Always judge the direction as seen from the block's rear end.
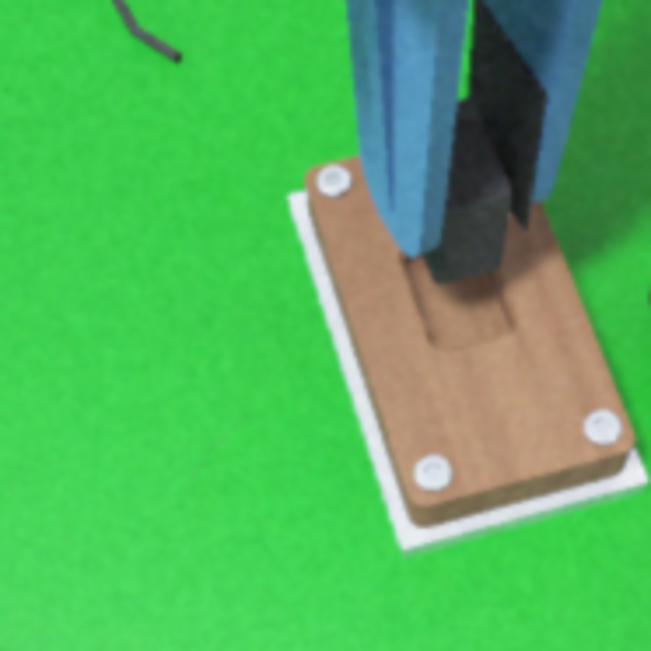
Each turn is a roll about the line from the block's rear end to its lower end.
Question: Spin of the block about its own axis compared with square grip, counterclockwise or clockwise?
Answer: Clockwise
